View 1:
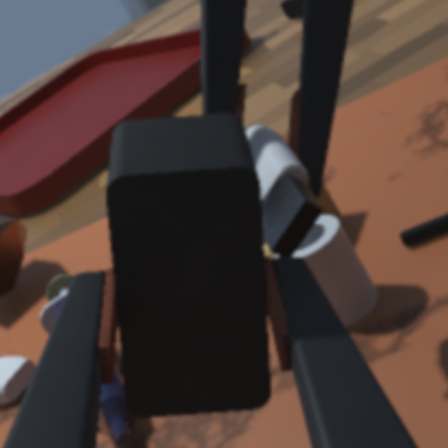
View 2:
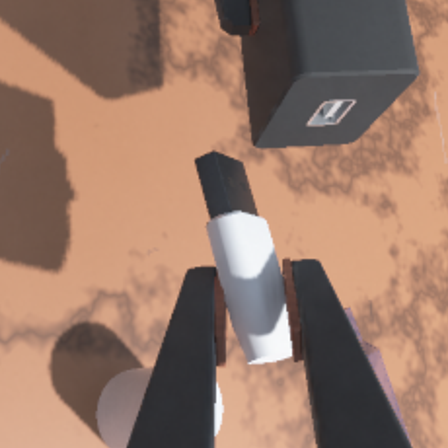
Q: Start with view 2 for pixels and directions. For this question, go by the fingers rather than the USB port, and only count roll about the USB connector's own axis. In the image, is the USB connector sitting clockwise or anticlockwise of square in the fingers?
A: anticlockwise

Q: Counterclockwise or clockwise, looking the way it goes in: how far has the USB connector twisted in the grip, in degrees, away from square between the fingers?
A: counterclockwise, 25 degrees

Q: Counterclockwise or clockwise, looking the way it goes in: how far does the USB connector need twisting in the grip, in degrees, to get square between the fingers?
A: clockwise, 25 degrees

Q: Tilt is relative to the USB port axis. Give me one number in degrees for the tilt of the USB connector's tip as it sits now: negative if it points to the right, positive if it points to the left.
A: +10°

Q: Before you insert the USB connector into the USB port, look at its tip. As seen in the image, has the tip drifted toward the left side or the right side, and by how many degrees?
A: The left side, 10 degrees

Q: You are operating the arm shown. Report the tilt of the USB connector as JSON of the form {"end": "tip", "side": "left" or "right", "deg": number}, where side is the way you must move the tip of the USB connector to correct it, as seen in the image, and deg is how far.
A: {"end": "tip", "side": "right", "deg": 10}

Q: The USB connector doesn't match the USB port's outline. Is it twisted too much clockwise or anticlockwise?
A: anticlockwise

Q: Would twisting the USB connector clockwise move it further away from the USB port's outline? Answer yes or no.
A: No

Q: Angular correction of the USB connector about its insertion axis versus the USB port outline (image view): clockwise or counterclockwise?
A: clockwise

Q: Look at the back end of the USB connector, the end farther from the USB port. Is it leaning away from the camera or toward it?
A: Toward it

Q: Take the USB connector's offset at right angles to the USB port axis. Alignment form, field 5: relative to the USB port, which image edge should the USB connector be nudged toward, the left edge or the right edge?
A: Right edge

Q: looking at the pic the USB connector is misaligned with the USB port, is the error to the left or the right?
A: to the left

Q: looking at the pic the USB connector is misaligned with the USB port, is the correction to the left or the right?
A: to the right

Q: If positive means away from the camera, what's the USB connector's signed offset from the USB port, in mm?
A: +1.7 mm

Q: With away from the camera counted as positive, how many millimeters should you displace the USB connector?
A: -1.7 mm

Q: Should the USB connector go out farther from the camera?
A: No
